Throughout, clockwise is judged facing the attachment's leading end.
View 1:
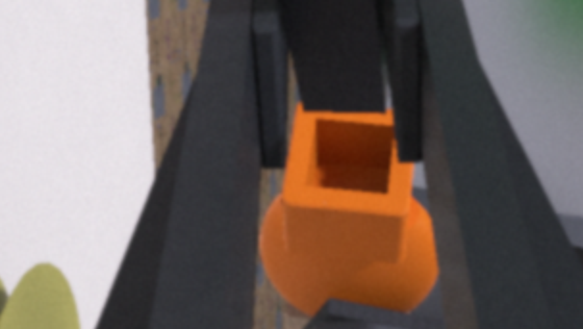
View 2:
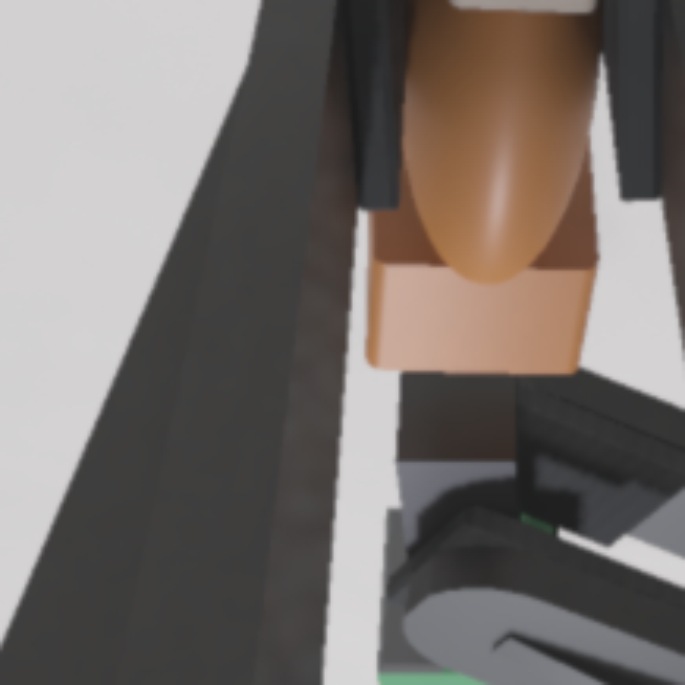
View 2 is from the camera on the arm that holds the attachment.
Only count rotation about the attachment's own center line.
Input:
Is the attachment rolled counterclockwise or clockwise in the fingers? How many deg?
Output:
0 deg
